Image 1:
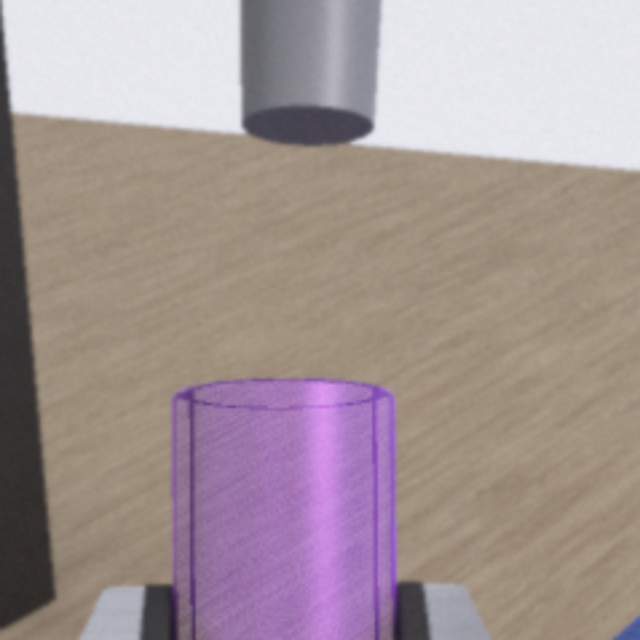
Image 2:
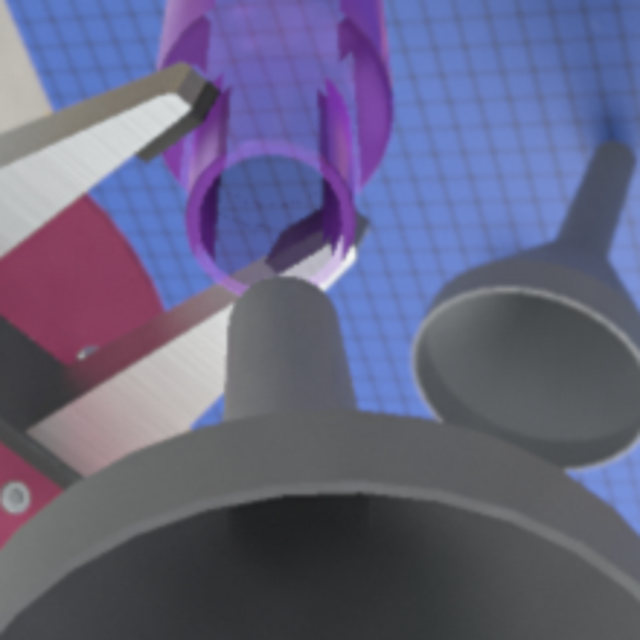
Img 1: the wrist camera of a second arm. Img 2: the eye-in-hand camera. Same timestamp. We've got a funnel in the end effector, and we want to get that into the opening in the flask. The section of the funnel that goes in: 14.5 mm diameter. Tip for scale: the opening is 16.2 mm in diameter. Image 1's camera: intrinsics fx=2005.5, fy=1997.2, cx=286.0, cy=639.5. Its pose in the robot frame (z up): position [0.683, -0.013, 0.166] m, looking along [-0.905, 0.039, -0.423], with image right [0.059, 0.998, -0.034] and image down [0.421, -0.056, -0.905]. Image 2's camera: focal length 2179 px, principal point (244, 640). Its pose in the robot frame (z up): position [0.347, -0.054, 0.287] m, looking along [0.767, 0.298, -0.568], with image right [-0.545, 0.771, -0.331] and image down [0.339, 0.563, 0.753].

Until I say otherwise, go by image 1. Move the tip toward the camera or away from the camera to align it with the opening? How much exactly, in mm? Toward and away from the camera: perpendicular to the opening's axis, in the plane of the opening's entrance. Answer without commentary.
away, 0.3 mm
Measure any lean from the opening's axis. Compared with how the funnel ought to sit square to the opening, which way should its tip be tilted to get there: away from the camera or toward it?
Away from the camera
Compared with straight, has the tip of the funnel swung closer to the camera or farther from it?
closer
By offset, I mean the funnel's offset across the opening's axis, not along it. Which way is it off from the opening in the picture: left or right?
Right
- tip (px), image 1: (307, 126)
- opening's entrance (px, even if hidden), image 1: (282, 394)
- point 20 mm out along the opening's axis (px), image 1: (280, 165)
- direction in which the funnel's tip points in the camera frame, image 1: [-0.02, 1.00, -0.05]
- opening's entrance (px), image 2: (270, 222)
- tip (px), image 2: (283, 327)
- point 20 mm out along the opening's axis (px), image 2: (268, 298)
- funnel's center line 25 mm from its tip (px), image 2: (293, 442)
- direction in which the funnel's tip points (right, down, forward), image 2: [-0.02, -0.55, 0.83]
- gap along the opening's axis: 23.3 mm
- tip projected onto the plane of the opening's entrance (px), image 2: (284, 237)
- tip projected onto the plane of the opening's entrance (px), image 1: (310, 393)
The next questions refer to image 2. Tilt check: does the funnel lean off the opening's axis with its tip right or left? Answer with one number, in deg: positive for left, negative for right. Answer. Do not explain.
2
